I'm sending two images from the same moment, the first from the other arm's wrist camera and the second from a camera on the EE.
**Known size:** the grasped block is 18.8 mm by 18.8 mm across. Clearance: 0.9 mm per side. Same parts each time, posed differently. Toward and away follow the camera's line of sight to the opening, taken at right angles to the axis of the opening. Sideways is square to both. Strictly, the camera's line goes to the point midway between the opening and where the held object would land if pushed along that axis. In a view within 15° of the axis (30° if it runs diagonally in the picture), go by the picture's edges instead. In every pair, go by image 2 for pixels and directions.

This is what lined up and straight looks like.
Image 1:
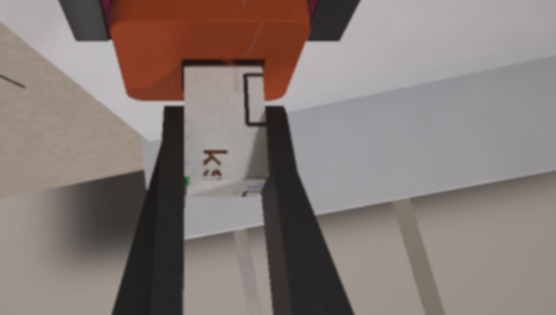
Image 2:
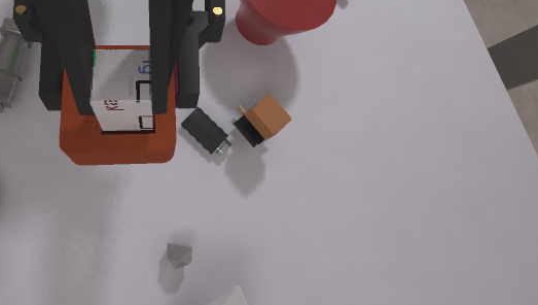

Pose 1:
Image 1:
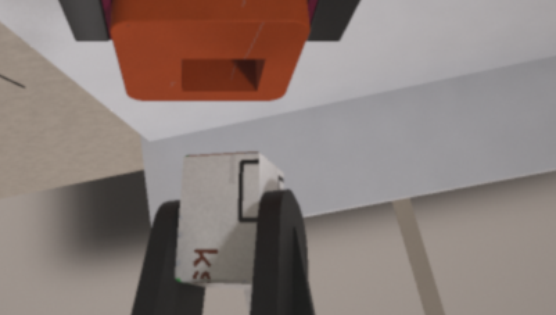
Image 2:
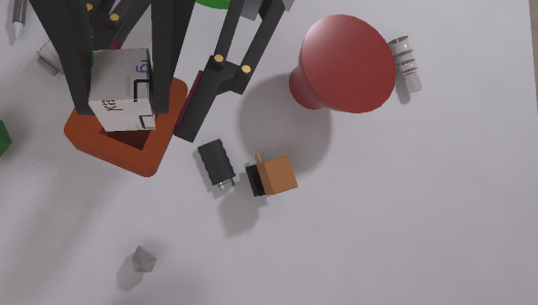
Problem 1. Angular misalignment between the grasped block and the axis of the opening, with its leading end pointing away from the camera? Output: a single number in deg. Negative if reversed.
-1
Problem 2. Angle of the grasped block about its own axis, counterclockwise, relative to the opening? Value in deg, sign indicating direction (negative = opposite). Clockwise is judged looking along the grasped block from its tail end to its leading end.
25
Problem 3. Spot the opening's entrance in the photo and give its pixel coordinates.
(130, 121)
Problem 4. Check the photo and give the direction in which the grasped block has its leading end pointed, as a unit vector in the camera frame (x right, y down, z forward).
[-0.01, 0.32, 0.95]

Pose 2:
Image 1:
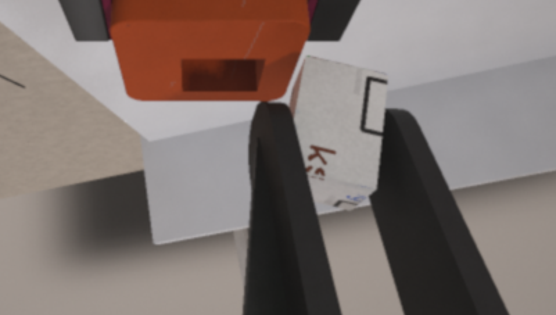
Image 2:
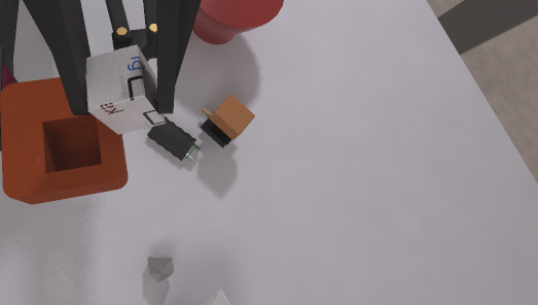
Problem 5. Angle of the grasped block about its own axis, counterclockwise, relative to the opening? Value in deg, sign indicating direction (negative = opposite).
0
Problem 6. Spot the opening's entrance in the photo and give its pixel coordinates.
(71, 142)
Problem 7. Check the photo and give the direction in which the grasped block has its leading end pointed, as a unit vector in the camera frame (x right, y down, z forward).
[0.17, 0.28, 0.94]
